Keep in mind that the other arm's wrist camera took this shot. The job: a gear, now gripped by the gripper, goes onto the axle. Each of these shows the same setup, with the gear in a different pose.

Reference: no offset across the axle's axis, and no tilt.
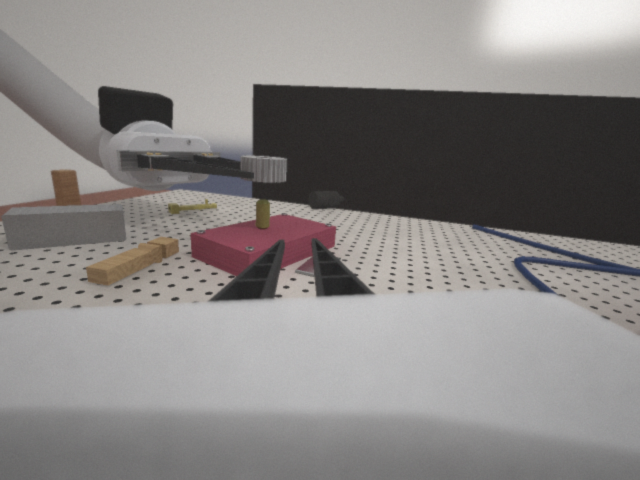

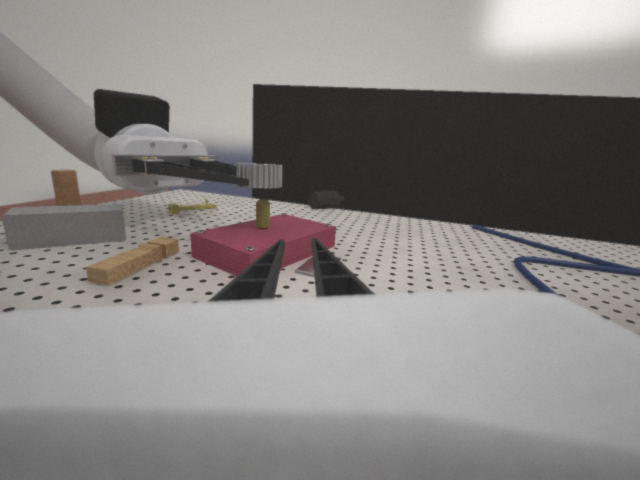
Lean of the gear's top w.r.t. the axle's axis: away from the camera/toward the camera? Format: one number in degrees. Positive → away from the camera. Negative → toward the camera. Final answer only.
+4

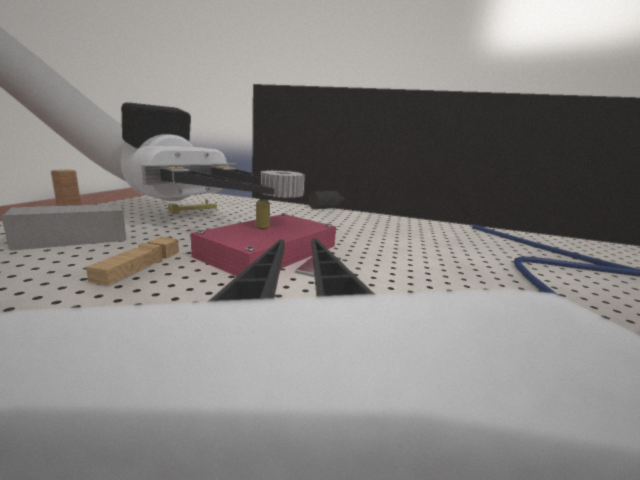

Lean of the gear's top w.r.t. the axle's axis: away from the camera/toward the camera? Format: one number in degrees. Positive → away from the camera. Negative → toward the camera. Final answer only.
0

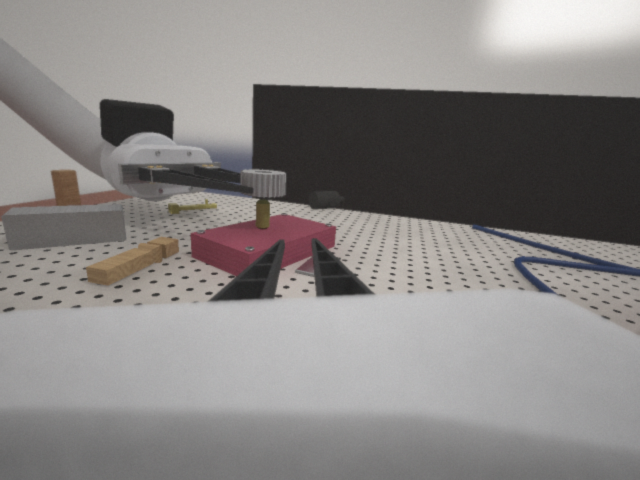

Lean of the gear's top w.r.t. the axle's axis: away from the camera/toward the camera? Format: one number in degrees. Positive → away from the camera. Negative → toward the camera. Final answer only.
0

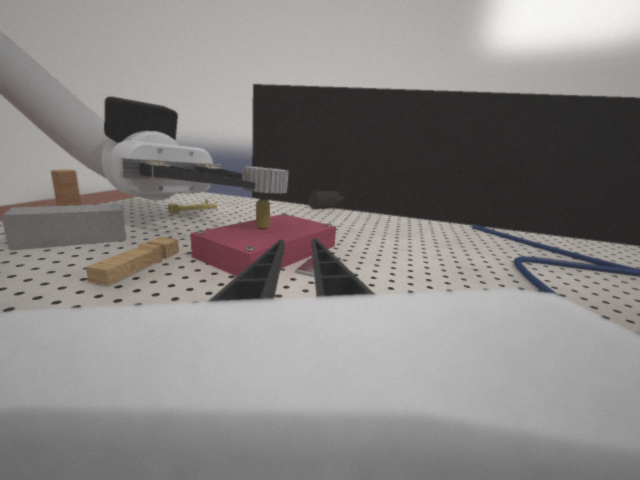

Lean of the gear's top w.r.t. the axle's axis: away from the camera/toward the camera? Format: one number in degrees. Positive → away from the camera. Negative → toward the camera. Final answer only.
+3

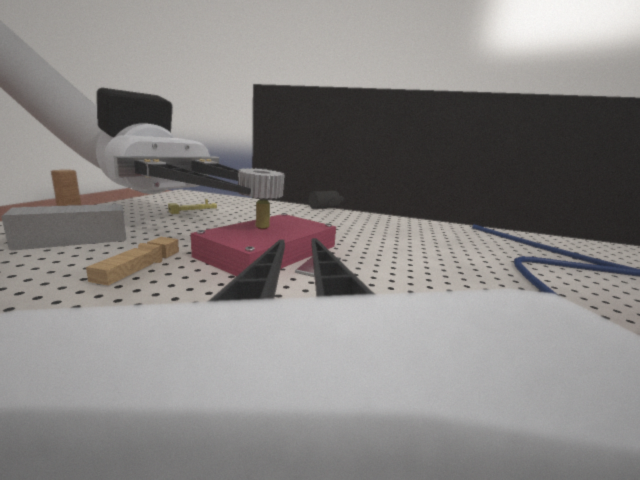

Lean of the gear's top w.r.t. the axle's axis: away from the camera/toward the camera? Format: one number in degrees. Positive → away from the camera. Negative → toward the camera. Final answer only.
-2

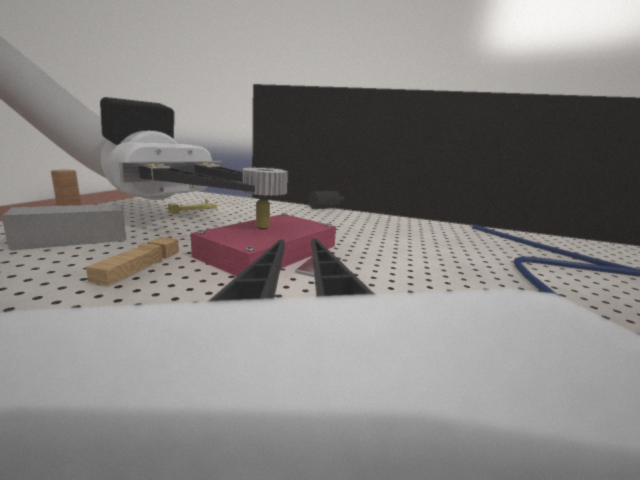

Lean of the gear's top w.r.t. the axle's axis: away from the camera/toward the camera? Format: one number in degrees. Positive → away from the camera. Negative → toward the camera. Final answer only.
0

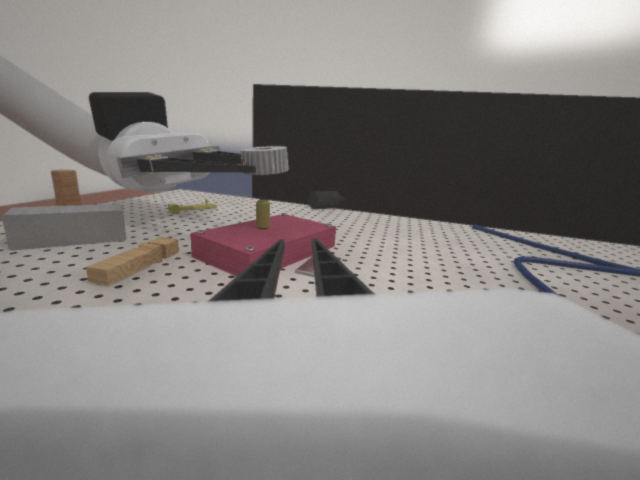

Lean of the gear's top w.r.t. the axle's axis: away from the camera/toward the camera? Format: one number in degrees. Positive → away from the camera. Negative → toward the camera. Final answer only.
-3
